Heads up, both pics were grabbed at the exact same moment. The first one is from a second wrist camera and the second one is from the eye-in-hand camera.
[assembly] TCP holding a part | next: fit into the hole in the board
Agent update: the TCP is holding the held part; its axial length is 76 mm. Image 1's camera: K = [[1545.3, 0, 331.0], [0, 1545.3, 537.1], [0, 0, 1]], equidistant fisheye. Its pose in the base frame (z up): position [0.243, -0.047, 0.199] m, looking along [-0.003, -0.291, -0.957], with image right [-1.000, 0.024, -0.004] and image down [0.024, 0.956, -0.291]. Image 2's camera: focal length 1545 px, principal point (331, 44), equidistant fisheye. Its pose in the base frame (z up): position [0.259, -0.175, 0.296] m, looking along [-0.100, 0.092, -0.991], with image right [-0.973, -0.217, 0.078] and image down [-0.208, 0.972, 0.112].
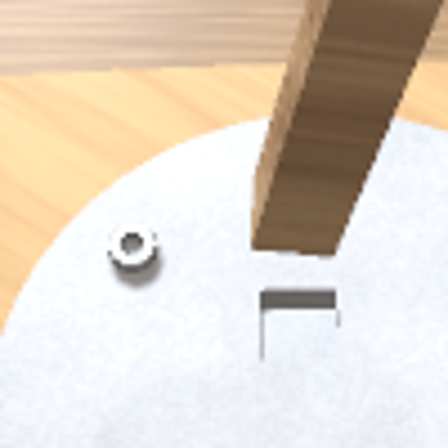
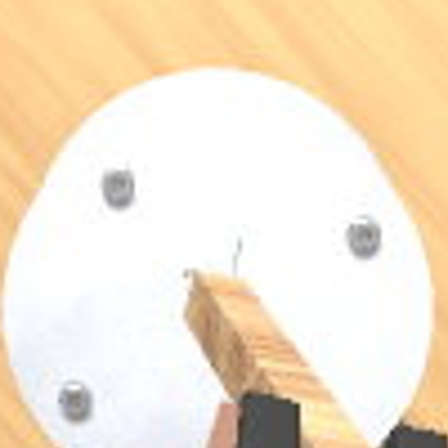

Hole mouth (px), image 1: (298, 324)
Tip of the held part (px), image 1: (292, 218)
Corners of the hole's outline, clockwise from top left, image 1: (259, 290), (336, 288), (338, 358), (259, 360)
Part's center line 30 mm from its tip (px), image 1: (363, 22)
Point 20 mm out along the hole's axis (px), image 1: (293, 231)
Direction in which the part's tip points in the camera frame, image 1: [-0.19, 0.30, 0.94]
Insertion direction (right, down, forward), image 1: [0.00, 0.29, 0.96]
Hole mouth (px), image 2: (212, 259)
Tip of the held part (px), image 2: (212, 297)
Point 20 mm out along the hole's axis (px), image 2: (212, 292)
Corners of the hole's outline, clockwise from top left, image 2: (192, 230), (241, 240), (231, 287), (182, 277)
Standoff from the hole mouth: 22.5 mm
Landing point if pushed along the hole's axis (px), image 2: (212, 259)
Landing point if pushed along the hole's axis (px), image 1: (298, 324)
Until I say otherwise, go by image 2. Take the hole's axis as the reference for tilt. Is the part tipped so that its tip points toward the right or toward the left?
Its tip points toward the left.
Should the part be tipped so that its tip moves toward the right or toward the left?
Its tip should move toward the right.
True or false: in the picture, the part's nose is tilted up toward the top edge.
True
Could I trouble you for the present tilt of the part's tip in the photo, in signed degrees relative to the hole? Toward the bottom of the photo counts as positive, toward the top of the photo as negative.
-2°
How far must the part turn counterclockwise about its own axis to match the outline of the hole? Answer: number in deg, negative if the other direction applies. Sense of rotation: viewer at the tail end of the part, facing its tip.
2
